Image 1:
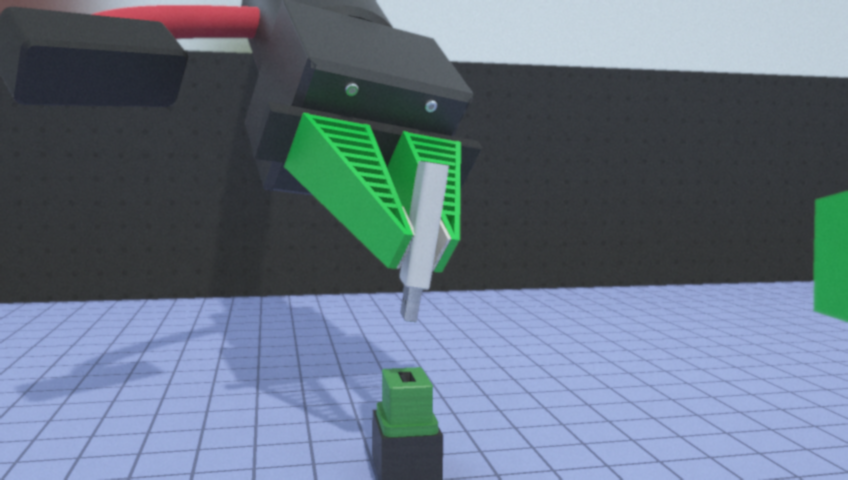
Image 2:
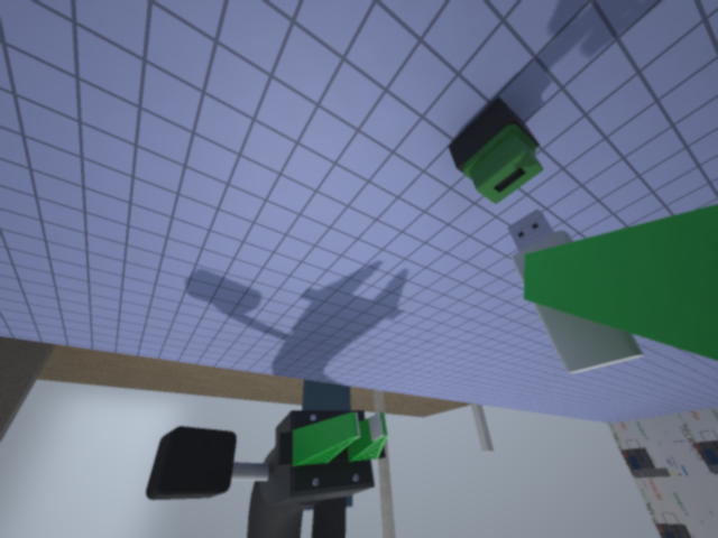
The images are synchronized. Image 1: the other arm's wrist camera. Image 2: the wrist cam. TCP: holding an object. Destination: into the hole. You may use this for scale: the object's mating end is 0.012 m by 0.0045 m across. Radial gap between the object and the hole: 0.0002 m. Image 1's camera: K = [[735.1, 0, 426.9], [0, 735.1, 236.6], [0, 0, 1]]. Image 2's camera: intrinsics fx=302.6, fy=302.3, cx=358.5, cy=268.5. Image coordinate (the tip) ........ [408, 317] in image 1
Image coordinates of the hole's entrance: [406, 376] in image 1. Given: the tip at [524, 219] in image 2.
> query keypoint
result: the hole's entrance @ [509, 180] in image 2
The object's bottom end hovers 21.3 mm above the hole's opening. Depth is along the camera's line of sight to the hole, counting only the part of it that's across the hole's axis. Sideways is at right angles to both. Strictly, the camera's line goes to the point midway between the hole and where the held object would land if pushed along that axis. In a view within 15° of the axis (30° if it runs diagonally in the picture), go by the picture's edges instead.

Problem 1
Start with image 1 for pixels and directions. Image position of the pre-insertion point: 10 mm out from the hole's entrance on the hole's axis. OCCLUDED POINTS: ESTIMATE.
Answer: [407, 348]

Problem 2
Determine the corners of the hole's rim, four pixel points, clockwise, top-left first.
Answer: [397, 371], [410, 371], [416, 381], [402, 382]

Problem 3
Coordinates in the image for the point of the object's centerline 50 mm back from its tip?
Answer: [431, 173]

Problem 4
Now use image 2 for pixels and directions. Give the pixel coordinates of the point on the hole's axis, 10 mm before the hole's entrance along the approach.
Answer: [517, 196]

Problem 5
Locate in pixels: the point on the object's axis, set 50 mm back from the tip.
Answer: [597, 352]

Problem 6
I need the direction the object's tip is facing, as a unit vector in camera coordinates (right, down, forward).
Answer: [-0.15, -0.85, 0.50]

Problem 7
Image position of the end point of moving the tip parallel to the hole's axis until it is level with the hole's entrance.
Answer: [505, 183]

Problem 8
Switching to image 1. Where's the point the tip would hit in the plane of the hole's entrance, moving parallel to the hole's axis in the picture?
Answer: [407, 378]

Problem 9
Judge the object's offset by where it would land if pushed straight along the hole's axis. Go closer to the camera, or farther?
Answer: Farther.

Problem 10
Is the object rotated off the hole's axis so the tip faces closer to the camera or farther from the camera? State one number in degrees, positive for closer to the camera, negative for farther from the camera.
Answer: 1

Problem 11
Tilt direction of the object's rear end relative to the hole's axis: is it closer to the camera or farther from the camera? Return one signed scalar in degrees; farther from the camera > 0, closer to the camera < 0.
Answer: 1

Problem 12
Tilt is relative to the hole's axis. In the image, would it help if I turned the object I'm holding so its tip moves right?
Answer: Yes

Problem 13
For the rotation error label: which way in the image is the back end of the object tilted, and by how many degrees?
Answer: Right, 8°

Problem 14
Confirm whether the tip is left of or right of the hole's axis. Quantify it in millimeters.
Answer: right, 0.3 mm

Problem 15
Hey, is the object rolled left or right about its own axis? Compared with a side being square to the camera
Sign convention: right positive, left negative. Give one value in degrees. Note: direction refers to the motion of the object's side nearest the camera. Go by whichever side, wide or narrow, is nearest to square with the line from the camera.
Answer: 10

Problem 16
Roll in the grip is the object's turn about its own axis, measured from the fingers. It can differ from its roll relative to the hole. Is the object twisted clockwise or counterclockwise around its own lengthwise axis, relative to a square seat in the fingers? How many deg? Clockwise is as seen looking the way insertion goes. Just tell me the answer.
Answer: clockwise, 20°

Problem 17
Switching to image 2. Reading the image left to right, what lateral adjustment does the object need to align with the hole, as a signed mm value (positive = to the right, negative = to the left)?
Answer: +1.6 mm

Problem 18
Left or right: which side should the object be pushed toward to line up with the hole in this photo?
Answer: right
